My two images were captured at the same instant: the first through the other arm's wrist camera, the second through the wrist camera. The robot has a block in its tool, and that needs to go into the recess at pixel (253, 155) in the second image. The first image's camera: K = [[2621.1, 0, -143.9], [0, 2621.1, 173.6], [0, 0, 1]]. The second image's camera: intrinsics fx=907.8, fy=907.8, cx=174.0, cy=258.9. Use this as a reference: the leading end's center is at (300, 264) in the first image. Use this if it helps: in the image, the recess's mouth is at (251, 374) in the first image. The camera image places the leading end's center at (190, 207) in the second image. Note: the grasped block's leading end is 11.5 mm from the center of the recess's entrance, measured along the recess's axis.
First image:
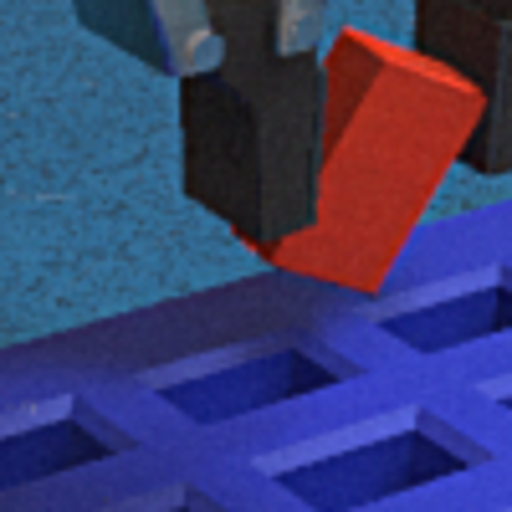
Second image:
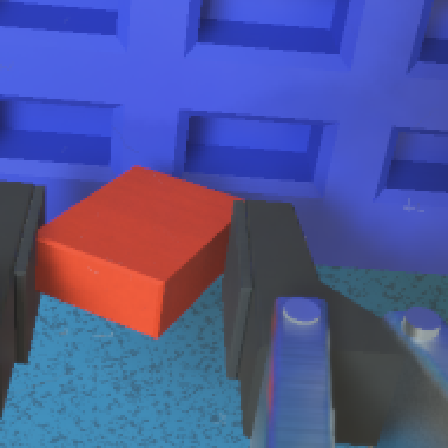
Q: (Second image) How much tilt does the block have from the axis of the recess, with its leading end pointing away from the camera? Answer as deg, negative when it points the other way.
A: 12
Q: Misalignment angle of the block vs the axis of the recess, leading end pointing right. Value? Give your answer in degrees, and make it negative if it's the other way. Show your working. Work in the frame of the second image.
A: Leading end at (190, 207)
30 mm back along its center line: (96, 284)
If it were straight, that would be at (191, 325)
The difference has a component of 92.6 px left
At about 7.15 px/mm, that's 92.6 / 7.15 = 13.0 mm
Its tail end leans asin(13.0 / 30) = 26° that way, so its leading end points right
So: 26
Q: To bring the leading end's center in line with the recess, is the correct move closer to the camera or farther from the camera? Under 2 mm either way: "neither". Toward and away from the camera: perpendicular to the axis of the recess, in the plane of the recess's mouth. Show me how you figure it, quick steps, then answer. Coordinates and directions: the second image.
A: The second image: leading end at (190, 207), recess at (253, 155)
The first image: leading end at (300, 264), recess at (251, 374)
Let g be the gap along the axis, d the offset away from the second image's camera, and s the offset to the right in the second image
s ≈ -11.1 mm
In the second image it looks 7.2 mm out along the axis: 0.5 g + 0.86 d + 0.06 s = 7.2
In the first image it looks 14.9 mm out along the axis: 0.87 g + 0.32 d - 0.37 s = 14.9
Solving: g = 11.5 mm, d = 2.5 mm
So: closer
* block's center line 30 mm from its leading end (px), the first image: (414, 67)
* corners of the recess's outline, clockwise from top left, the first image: (153, 377), (294, 334), (349, 370), (205, 416)
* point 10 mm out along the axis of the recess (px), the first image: (255, 306)
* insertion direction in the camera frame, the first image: [0.01, 0.90, 0.43]
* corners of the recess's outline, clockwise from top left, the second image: (189, 120), (325, 131), (313, 188), (183, 178)
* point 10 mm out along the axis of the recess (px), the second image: (256, 185)
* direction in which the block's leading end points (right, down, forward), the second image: [0.45, -0.40, 0.79]
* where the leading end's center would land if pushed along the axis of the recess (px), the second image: (190, 171)
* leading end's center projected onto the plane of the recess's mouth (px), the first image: (294, 340)
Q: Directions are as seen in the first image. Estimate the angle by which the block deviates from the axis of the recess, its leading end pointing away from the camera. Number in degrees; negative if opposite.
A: -13
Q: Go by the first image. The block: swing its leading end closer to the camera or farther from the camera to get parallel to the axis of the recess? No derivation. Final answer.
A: farther
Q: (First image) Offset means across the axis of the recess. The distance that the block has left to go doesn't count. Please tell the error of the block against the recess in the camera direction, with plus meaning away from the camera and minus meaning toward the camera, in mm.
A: +10.0 mm
